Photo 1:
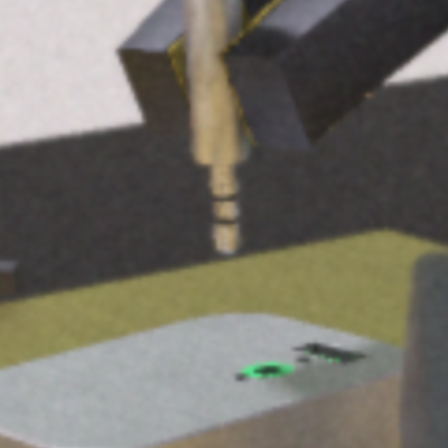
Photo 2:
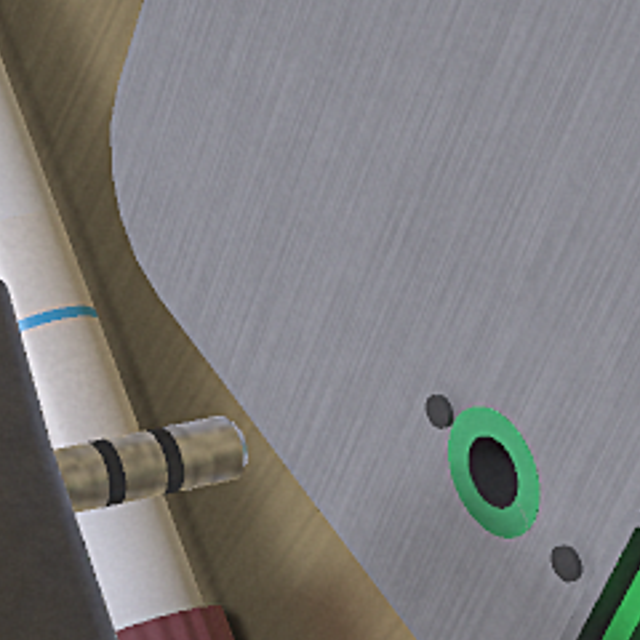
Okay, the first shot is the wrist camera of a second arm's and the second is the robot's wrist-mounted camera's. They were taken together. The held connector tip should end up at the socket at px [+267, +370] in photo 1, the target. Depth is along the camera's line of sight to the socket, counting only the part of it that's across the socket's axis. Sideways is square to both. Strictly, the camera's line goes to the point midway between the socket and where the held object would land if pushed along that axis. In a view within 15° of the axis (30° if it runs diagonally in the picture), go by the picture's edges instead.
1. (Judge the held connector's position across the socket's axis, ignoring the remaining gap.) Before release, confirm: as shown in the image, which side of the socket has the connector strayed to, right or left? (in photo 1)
Left

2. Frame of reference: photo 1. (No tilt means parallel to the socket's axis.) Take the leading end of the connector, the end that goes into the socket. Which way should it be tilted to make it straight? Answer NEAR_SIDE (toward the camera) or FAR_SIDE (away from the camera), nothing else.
NEAR_SIDE

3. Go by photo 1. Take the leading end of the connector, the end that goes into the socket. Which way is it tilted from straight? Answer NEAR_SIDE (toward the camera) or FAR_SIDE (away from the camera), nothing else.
FAR_SIDE

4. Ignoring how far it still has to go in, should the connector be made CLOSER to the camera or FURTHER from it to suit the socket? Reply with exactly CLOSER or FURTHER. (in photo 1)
CLOSER

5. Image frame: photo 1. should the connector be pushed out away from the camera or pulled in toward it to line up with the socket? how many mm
pulled in toward the camera, 2.0 mm
